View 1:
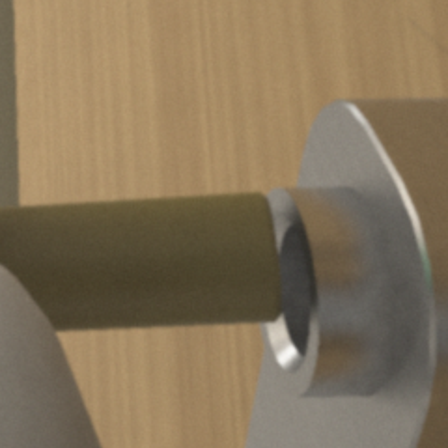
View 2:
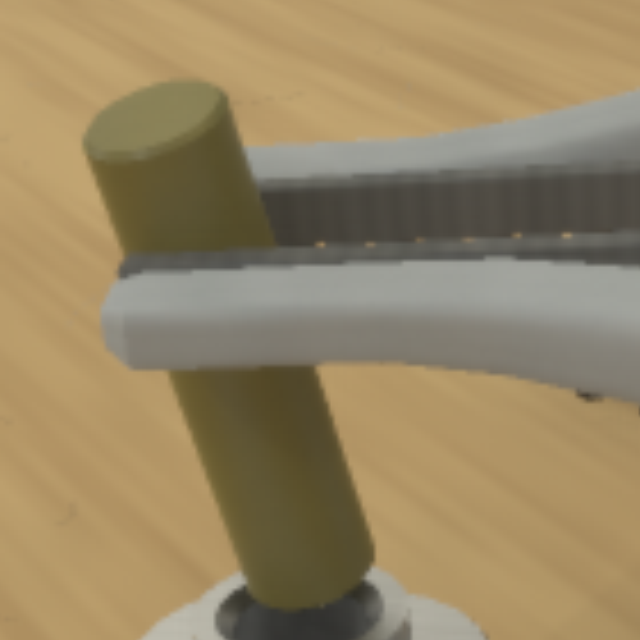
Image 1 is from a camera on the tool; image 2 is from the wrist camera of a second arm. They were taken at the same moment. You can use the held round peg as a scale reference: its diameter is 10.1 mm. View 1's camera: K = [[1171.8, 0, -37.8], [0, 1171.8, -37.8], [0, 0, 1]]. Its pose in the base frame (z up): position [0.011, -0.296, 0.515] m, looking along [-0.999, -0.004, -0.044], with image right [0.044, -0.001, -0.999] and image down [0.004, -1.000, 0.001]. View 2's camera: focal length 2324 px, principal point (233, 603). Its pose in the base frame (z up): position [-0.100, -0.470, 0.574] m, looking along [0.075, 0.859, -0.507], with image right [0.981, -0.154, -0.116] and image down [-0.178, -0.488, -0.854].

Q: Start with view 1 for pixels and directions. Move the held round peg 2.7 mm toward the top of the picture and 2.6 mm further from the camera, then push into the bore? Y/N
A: No. That move goes the wrong way. Swing the held round peg's rear end 2° toward the top of the picture and 12° nearer to the camera, pivoting on its tip. Move the held round peg 2.7 mm toward the bottom of the picture and 2.6 mm further from the camera. Then push it straight in.
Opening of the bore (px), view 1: (283, 290)
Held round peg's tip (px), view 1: (273, 255)
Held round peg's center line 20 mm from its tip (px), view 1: (22, 268)
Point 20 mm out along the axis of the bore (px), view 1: (36, 293)
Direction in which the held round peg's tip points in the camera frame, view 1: [0.98, -0.09, -0.15]
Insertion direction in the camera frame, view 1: [1.00, 0.00, 0.04]
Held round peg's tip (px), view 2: (312, 570)
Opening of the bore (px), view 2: (299, 611)
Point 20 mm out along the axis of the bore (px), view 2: (270, 368)
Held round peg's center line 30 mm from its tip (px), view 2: (193, 231)
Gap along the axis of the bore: 1.4 mm
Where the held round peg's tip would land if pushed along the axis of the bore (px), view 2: (314, 586)
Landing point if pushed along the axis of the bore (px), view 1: (290, 255)
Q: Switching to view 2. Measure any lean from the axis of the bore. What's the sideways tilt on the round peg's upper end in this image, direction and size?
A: Left, 10°
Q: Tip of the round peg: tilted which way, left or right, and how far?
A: 10° to the right
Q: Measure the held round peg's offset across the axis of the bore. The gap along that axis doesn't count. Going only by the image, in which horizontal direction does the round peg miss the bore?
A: Rightward
